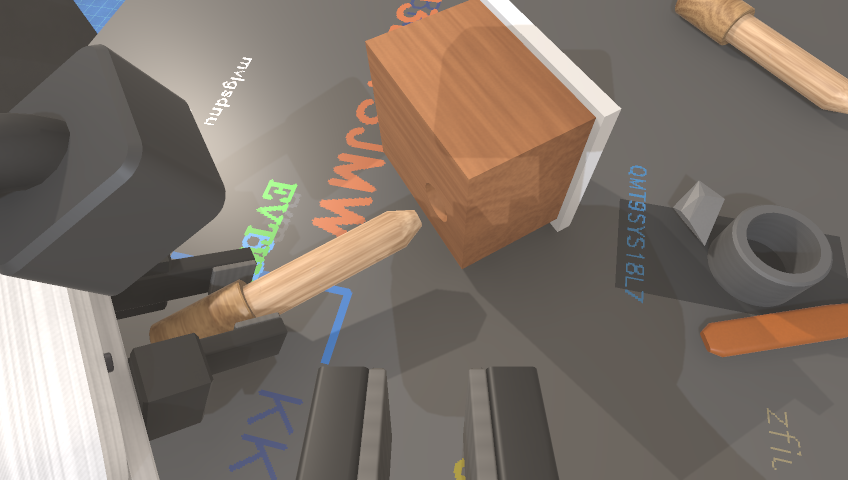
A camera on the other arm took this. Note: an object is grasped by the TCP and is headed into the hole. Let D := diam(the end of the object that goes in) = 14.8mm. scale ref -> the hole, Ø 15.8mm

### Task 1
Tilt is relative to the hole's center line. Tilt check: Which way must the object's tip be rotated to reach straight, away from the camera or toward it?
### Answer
The tip must be rotated 3.8° away from the camera.

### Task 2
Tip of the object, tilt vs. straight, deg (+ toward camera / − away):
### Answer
3.8°

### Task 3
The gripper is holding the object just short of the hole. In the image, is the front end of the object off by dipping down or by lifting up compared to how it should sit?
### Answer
up

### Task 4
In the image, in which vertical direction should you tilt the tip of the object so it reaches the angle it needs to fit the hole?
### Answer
Down

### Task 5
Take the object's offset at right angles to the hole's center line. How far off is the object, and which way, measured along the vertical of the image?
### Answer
2.1 mm toward the bottom

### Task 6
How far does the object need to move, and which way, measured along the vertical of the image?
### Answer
2.1 mm toward the top

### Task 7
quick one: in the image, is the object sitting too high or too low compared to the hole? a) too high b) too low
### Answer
b

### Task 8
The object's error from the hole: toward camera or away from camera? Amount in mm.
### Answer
Away from camera, 2.9 mm.
